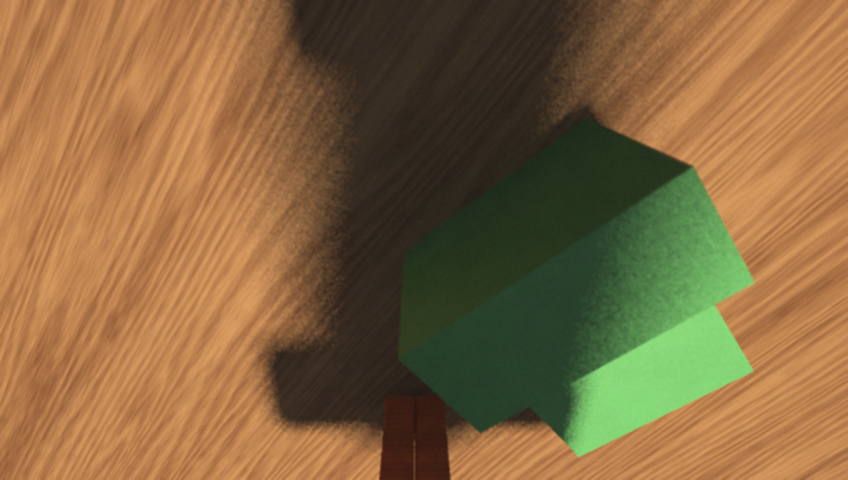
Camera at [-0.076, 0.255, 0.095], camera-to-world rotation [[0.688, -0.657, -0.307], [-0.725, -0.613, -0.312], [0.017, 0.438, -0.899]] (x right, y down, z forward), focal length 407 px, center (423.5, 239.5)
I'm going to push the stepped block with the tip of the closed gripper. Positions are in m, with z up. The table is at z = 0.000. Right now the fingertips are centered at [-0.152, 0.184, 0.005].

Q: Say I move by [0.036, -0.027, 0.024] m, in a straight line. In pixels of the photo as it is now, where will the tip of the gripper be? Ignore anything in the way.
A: [591, 469]

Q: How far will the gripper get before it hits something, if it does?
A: All the way

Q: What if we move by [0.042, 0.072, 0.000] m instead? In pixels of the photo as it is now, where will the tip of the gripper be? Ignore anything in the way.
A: [306, 161]

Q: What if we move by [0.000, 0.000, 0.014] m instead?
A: [414, 457]

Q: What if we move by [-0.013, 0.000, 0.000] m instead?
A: [386, 436]
